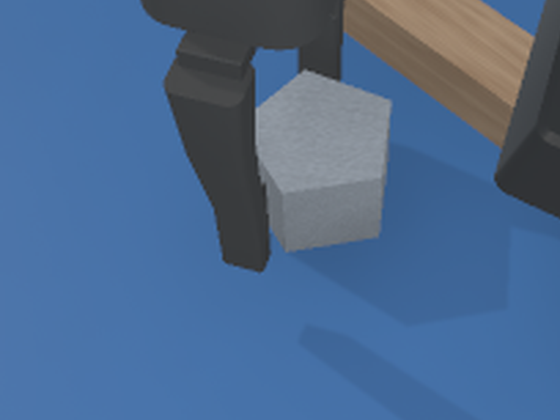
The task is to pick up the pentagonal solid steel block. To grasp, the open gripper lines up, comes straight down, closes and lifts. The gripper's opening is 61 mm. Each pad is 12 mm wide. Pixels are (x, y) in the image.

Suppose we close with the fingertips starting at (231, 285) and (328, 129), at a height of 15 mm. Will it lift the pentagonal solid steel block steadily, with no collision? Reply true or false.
false
